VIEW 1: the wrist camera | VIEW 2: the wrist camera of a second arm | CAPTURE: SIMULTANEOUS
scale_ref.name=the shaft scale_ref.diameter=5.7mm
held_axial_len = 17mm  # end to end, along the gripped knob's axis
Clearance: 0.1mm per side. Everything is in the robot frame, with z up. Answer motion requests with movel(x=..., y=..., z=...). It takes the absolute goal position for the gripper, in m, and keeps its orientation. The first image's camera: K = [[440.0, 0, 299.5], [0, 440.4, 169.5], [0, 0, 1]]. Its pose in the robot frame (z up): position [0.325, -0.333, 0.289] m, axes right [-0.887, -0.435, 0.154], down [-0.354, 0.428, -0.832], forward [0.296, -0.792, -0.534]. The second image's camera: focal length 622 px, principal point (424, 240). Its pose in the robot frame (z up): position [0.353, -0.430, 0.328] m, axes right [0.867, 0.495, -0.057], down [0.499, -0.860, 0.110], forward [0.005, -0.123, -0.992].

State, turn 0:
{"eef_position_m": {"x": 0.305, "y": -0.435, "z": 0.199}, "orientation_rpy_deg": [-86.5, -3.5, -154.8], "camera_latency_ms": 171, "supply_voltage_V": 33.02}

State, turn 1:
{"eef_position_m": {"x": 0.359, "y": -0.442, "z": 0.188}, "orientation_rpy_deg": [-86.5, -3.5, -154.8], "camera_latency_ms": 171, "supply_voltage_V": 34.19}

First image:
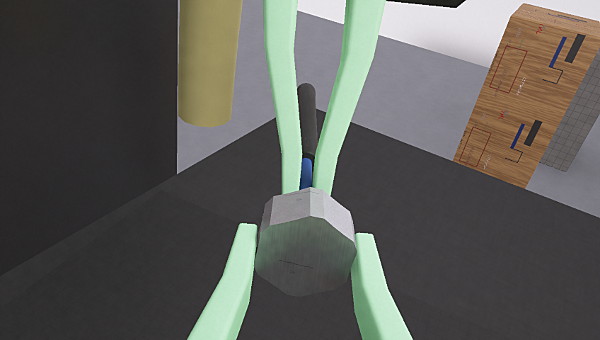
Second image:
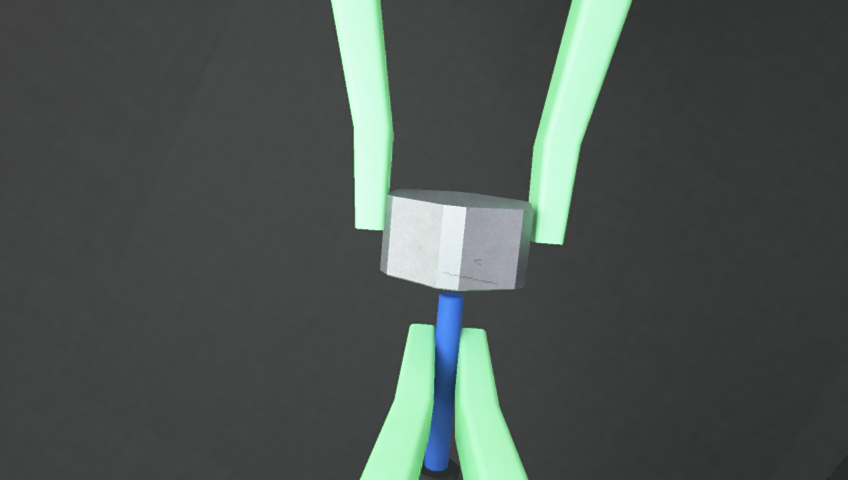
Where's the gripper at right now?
{"x": 0.359, "y": -0.442, "z": 0.188}
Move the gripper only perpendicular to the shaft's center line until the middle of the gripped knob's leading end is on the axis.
movel(x=0.359, y=-0.442, z=0.188)
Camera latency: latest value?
171 ms
